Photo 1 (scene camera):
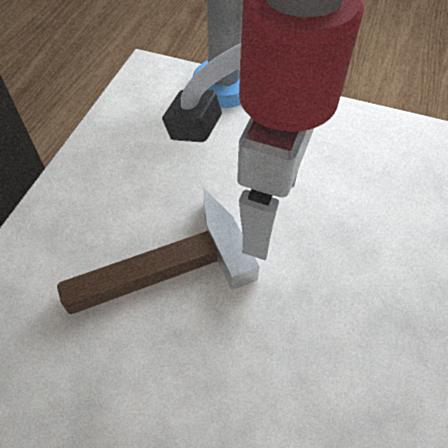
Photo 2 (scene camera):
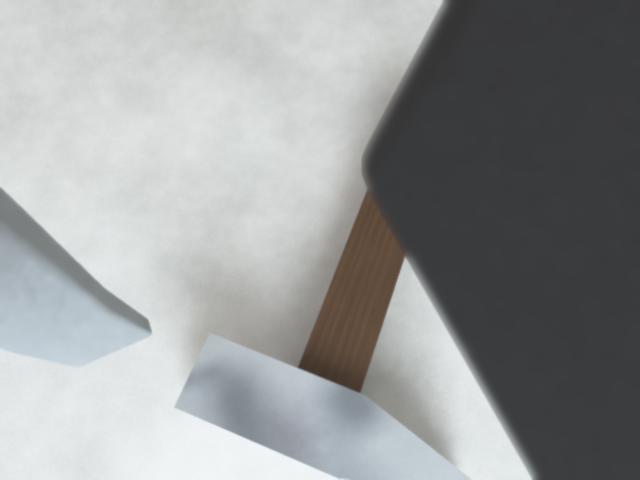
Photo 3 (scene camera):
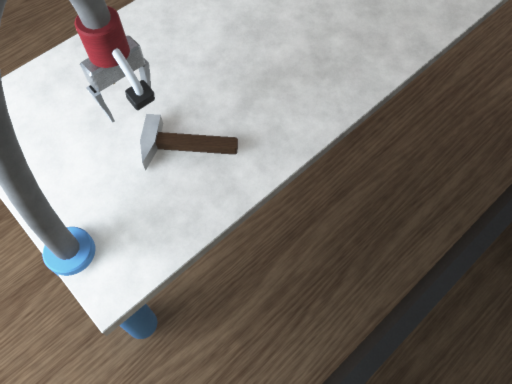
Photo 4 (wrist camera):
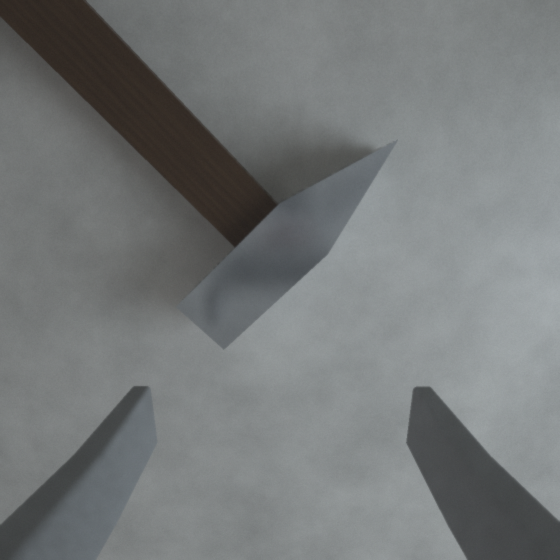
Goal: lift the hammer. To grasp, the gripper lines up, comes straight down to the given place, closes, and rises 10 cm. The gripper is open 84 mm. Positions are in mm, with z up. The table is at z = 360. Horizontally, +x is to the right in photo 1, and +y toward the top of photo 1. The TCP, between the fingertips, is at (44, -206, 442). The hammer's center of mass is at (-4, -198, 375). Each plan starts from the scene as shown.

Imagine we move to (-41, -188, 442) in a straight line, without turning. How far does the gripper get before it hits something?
All the way

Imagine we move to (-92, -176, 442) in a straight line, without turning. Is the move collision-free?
Yes.
